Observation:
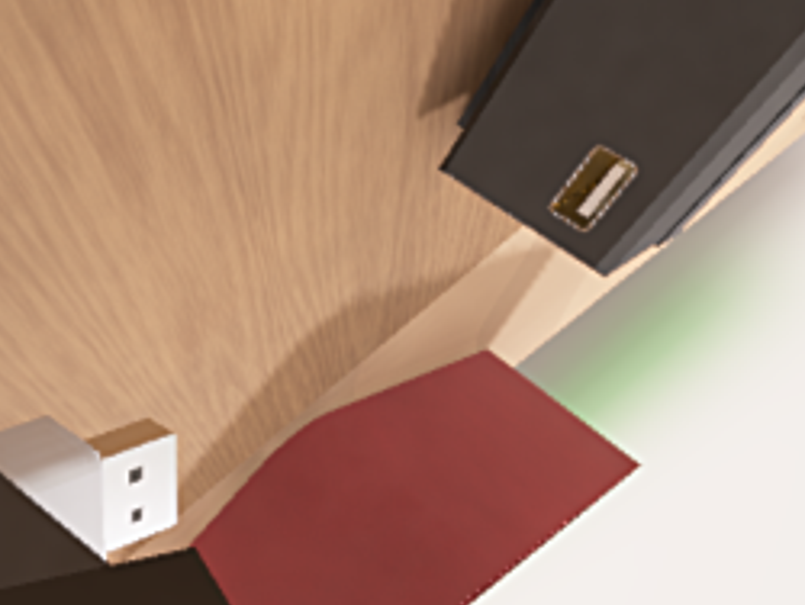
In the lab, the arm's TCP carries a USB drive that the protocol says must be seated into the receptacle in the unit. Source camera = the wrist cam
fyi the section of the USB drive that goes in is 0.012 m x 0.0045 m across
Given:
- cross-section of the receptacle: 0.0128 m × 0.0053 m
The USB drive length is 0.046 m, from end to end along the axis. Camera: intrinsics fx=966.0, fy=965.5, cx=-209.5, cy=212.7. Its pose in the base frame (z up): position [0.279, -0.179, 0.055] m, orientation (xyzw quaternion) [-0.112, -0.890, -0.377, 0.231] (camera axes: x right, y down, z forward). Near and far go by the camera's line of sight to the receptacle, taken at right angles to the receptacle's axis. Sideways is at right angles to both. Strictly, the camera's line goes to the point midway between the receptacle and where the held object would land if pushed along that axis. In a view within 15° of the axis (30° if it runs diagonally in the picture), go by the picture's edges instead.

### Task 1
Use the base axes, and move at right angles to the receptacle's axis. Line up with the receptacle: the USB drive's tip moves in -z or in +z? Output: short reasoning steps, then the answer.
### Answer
Move down in the image ≈ -1.7 mm, along [0.00, 0.28, 0.96]
Move away from the camera ≈ 0.4 mm, along [0.00, 0.96, -0.28]
z: -1.7 × 0.96 + 0.4 × -0.28 = -1.7 mm
=> -z
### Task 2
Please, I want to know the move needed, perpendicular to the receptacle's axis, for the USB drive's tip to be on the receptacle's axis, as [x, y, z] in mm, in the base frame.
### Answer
[0.0, -0.1, -1.8]
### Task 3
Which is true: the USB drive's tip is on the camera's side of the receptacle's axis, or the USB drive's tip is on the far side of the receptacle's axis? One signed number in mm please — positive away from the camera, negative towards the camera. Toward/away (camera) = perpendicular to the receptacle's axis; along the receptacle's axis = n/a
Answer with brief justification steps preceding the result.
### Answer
Tip at [162, 469], receptacle at [591, 189]
Gap along the axis ≈ 85.5 mm
Pushed straight in, it lands at [604, 197]
Its miss has a component of 3.0 px towards the camera
Scale that way ≈ 6.76 px/mm
Offset = 3.0 / 6.76 = 0.4 mm
=> -0.4
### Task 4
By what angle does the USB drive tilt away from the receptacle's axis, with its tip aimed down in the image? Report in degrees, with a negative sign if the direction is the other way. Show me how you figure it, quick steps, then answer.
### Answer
Tip at [162, 469]
10 mm back along its center line: [91, 497]
If it were straight, that would be at [96, 510]
The difference has a component of 14.5 px up in the image
At about 9.71 px/mm, that's 14.5 / 9.71 = 1.5 mm
Its rear end leans asin(1.5 / 10) = 9° that way, so its tip points down in the image
=> 9
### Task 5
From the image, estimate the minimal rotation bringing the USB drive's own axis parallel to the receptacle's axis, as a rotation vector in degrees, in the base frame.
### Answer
[0, -7, 6]
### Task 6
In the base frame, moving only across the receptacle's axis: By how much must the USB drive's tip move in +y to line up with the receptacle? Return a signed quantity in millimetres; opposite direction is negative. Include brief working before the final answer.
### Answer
Move down in the image ≈ -1.7 mm, along [0.00, 0.28, 0.96]
Move away from the camera ≈ 0.4 mm, along [0.00, 0.96, -0.28]
y: -1.7 × 0.28 + 0.4 × 0.96 = -0.1 mm
=> -0.1
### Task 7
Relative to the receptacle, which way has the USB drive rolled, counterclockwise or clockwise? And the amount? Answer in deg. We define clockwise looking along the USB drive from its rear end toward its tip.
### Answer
28° counterclockwise
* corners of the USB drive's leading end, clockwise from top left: [148, 415], [177, 433], [176, 524], [149, 503]
